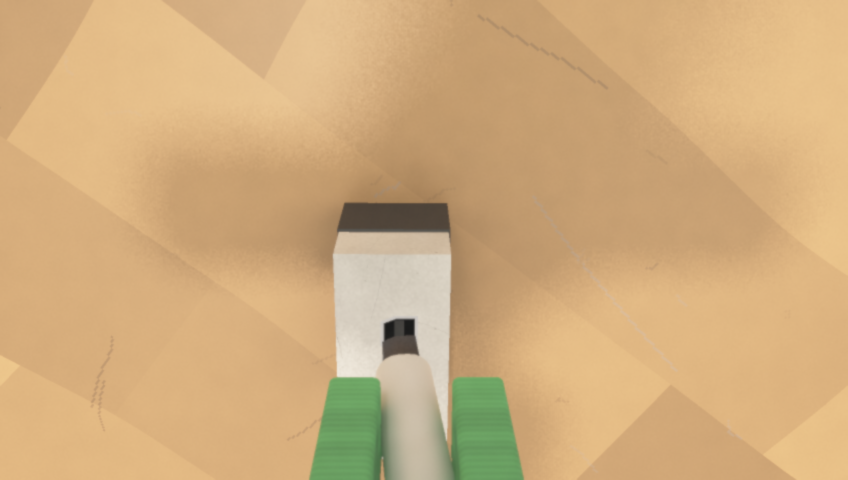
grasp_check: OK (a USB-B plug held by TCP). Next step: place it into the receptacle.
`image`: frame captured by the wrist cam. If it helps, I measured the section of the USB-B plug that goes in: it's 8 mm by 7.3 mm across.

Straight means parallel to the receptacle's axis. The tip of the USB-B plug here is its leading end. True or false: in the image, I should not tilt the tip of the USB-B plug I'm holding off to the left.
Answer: True

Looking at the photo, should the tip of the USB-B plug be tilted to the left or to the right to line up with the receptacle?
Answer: To the right.

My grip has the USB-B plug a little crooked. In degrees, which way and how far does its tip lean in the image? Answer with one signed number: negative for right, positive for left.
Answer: 6°

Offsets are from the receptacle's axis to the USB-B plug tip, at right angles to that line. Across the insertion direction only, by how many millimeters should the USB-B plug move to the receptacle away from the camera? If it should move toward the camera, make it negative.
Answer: +4.1 mm

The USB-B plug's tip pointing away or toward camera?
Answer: toward

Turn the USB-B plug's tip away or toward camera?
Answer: away
